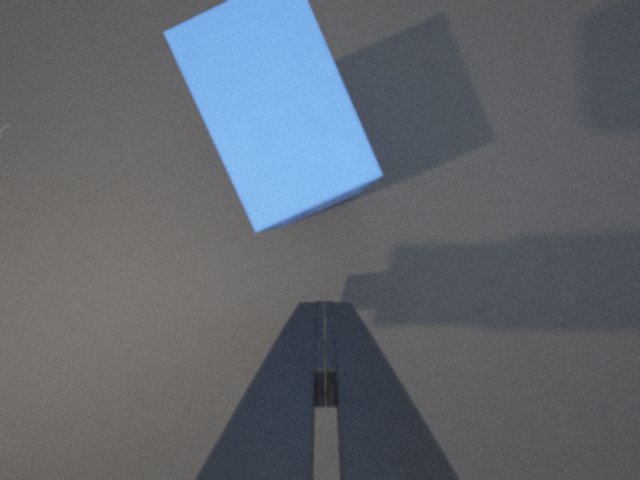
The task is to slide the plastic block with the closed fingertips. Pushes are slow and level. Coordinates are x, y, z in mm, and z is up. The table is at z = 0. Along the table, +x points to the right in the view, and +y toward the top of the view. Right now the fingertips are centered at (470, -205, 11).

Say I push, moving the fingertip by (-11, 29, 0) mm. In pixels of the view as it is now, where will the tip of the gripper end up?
(284, 211)

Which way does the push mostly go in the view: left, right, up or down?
up

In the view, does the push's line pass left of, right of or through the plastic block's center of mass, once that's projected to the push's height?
Left of it

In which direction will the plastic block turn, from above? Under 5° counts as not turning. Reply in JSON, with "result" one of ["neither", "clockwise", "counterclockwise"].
{"result": "clockwise"}

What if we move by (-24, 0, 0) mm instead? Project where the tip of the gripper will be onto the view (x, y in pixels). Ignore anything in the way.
(239, 315)

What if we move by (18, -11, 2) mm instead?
(392, 357)
